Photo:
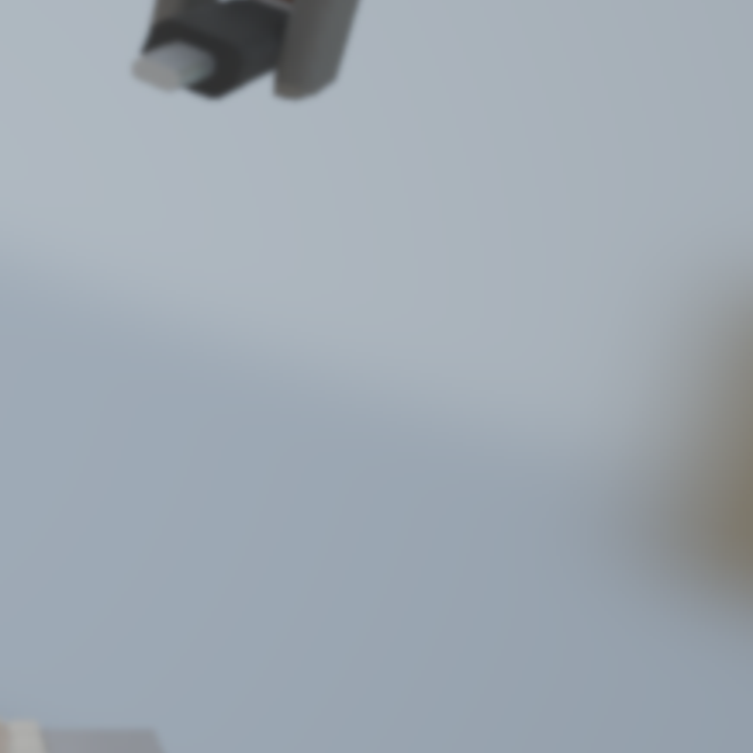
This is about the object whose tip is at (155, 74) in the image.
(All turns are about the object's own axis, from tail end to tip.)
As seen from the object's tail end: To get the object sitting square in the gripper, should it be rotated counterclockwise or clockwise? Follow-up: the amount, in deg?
clockwise, 9.9°
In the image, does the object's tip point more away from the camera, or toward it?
toward
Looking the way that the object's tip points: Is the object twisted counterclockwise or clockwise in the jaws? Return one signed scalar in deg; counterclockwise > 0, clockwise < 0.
9.9
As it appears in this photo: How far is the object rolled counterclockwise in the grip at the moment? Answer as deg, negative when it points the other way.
-9.9
